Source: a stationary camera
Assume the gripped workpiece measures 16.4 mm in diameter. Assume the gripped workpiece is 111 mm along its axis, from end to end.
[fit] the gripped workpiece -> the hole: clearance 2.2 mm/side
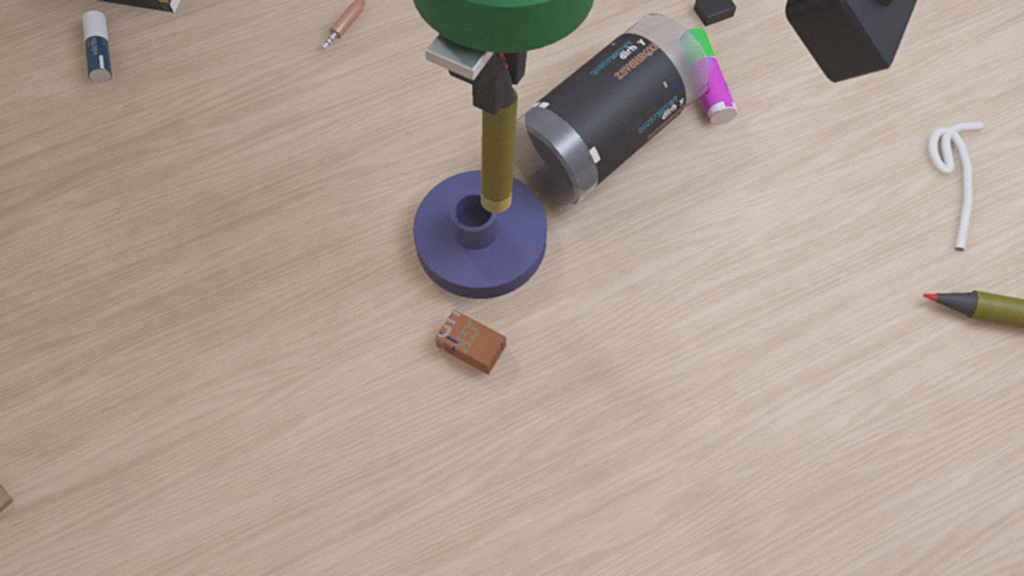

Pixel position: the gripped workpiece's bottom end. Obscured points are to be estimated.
(496, 201)
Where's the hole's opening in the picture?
(473, 210)
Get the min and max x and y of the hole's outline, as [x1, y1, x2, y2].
[455, 194, 492, 226]
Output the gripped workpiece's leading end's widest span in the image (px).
27
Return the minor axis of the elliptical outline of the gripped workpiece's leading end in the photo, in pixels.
22
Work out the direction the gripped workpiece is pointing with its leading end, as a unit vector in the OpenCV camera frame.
[-0.04, 0.50, 0.86]
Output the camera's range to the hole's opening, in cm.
52.3 cm
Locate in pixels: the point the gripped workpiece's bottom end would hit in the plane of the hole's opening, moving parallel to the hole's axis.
(496, 220)
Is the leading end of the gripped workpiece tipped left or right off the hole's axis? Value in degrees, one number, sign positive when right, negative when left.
-3
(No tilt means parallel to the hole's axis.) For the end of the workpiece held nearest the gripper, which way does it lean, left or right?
right
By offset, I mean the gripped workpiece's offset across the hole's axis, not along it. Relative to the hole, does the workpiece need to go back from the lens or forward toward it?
Back from the lens, 7.6 mm.
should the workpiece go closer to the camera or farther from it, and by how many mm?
farther from the camera, 7.6 mm
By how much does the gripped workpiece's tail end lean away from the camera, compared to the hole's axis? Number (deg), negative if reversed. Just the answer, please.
5
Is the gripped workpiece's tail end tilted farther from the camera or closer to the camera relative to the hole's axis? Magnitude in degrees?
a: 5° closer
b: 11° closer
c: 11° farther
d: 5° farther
d
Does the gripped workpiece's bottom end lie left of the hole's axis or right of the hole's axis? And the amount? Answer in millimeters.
12.6 mm right
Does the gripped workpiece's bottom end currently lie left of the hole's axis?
No
